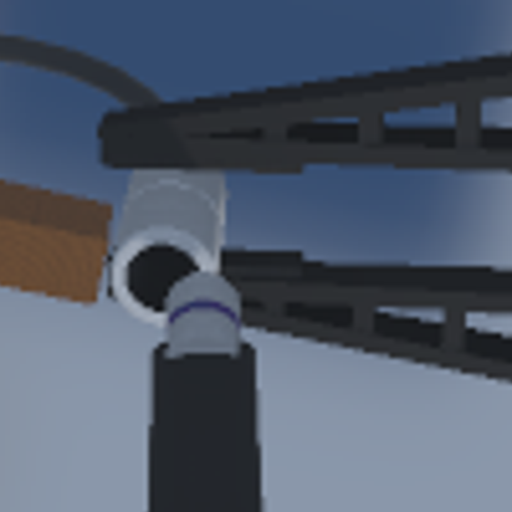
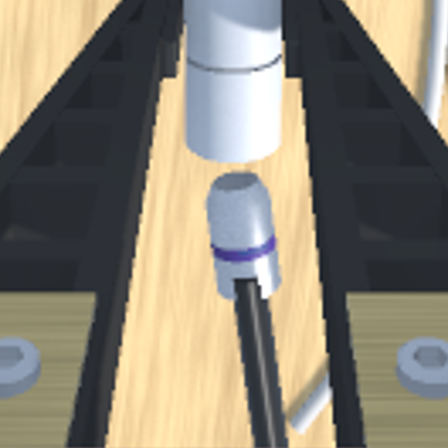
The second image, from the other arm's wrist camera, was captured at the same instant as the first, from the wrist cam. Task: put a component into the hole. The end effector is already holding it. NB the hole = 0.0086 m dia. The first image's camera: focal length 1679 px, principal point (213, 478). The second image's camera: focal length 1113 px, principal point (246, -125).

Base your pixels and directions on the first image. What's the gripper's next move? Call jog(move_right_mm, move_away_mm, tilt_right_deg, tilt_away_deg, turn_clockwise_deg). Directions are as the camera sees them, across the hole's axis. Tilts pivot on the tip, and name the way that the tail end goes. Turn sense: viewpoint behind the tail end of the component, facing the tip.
jog(-4.6, 0.4, -5, -7, 0)
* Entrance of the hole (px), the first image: (163, 278)
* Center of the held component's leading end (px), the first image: (203, 293)
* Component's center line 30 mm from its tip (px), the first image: (204, 470)
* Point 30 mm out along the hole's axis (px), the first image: (139, 419)
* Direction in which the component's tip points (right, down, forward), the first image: [-0.01, -0.66, 0.75]
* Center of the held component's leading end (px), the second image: (235, 180)
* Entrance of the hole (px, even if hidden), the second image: (233, 143)
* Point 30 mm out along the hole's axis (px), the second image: (233, 351)
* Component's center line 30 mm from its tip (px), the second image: (264, 400)
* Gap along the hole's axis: 3 mm
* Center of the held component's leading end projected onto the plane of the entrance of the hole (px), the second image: (235, 159)
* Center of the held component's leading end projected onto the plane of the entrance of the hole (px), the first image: (204, 281)
